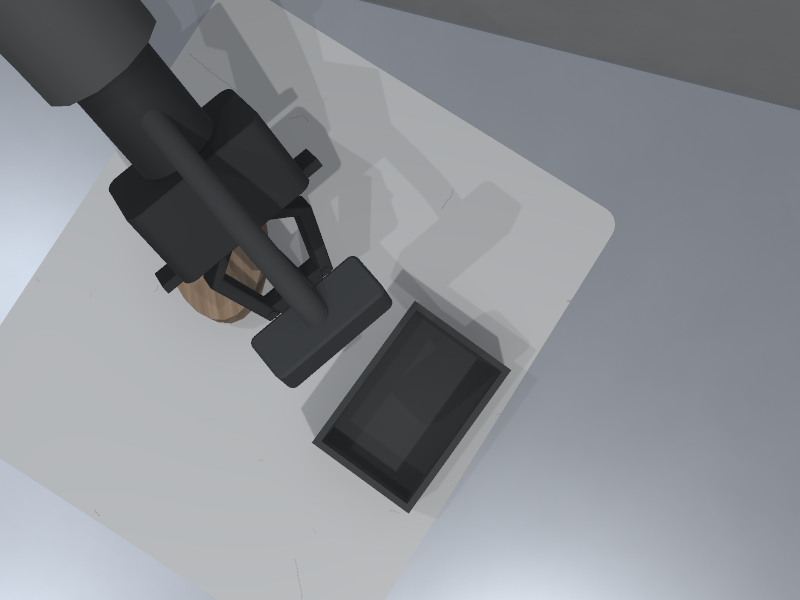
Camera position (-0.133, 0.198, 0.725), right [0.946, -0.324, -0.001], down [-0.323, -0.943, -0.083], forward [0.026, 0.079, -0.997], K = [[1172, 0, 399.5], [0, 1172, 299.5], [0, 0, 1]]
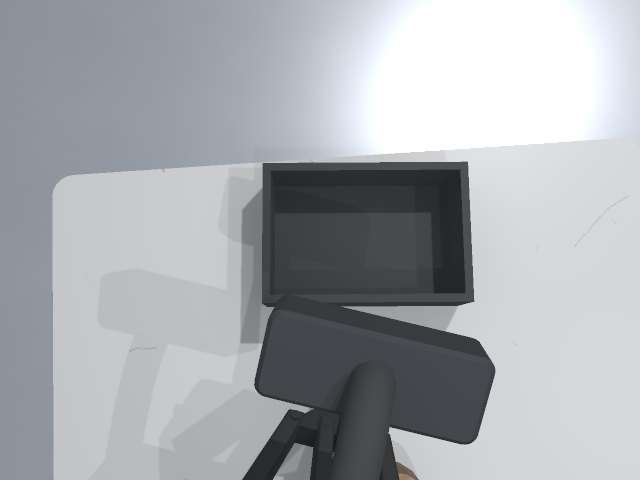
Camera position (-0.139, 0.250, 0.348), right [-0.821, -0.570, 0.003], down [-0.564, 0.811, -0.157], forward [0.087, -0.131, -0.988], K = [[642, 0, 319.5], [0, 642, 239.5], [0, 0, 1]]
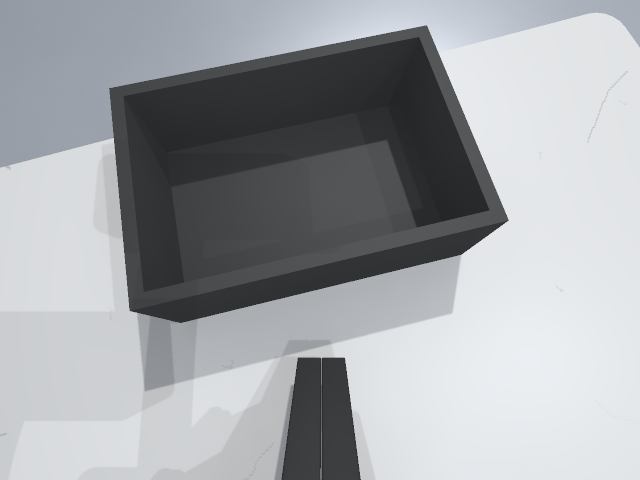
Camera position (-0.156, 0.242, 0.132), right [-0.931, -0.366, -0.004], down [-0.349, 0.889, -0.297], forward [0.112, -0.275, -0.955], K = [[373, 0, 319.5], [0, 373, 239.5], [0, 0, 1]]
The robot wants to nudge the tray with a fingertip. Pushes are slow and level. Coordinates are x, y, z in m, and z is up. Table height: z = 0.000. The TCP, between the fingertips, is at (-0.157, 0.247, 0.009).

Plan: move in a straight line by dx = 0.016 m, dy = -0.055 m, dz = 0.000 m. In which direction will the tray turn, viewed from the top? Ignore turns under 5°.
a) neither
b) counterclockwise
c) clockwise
b

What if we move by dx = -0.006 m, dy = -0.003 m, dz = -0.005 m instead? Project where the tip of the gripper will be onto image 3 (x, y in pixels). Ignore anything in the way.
(342, 371)
